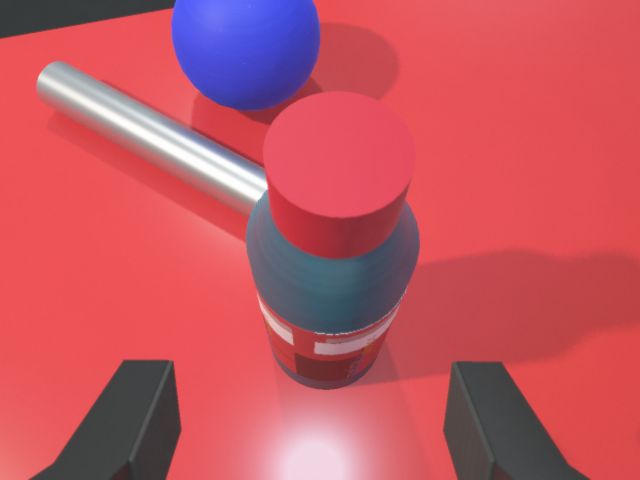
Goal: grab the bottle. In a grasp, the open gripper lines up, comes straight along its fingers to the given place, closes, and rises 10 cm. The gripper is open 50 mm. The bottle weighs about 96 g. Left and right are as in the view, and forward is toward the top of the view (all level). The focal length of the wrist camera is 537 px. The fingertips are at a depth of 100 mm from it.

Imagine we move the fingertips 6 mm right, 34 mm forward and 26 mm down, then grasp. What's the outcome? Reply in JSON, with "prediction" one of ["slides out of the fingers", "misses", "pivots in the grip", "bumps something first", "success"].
{"prediction": "success"}
